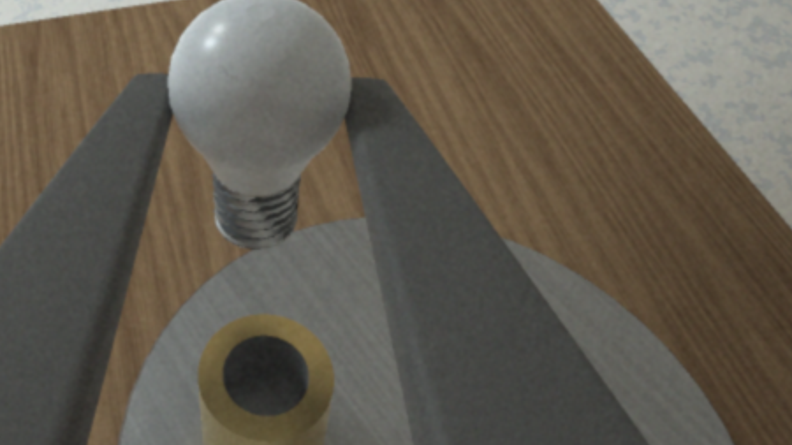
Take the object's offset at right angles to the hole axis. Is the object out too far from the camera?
Yes
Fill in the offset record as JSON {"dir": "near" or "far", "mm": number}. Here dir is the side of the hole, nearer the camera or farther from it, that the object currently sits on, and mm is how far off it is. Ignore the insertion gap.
{"dir": "far", "mm": 16.0}
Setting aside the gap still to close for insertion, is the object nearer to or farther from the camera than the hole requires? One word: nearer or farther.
farther
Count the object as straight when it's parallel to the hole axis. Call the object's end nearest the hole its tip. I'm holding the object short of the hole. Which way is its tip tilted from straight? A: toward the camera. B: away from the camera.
A
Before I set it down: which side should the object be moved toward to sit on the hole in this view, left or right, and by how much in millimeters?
Right, 2.5 millimeters
